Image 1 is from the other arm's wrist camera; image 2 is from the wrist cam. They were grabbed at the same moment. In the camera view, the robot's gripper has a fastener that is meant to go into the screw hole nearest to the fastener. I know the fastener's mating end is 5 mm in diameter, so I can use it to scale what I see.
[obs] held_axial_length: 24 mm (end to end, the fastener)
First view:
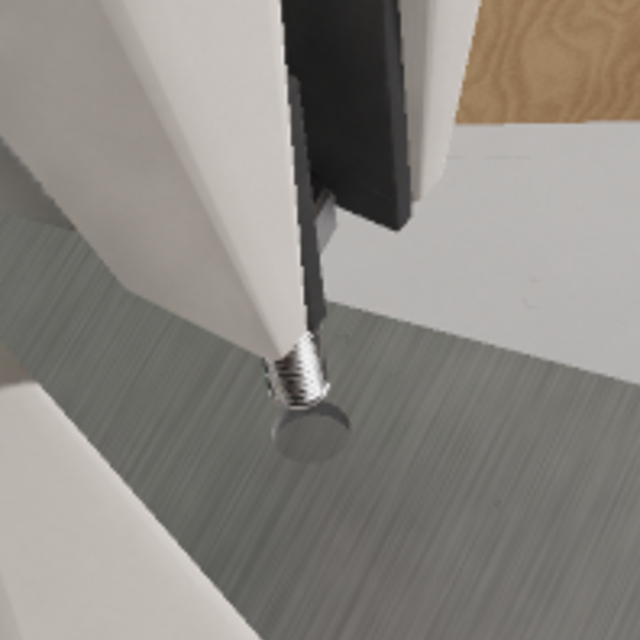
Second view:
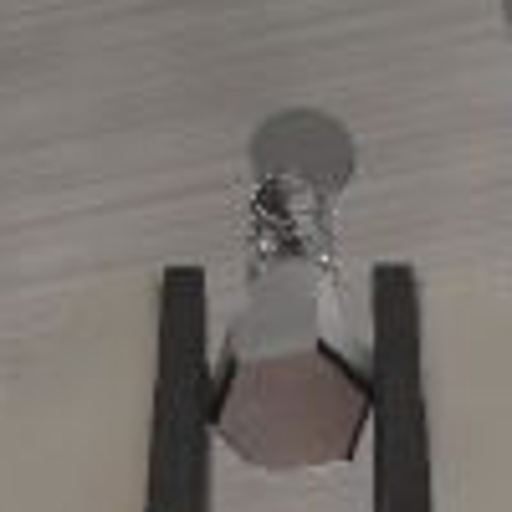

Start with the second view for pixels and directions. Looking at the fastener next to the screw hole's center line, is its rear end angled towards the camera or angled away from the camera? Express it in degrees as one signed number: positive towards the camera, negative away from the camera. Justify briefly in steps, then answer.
If it were straight, the fastener would be seen about 26° from end-on
It's seen about 26° from end-on
Its rear end leans 26 - 26 = 0°
Answer: 0
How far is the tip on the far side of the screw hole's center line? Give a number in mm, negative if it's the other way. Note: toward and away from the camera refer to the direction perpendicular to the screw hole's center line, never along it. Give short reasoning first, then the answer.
The second view: tip at (292, 205), screw hole at (301, 157)
The first view: tip at (298, 387), screw hole at (311, 431)
Let g be the gap along the axis, d the offset away from the second view's camera, and s the offset to the right in the second view
s ≈ -0.6 mm
In the second view it looks 2.8 mm out along the axis: 0.42 g + 0.91 d = 2.8
In the first view it looks 3.8 mm out along the axis: 0.57 g - 0.55 d + 0.61 s = 3.8
Solving: g = 7.1 mm, d = -0.2 mm
Answer: -0.2
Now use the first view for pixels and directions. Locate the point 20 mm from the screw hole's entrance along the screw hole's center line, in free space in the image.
(290, 285)
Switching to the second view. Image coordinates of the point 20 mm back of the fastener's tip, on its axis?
(292, 374)
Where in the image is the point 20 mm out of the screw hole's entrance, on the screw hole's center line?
(302, 314)
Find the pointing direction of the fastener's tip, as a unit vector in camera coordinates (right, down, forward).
[0.00, -0.52, 0.85]
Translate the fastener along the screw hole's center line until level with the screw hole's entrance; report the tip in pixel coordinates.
(292, 154)
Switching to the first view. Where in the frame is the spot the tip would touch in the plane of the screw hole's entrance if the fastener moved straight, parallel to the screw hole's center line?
(305, 435)
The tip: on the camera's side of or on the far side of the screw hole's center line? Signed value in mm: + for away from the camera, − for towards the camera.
-0.3
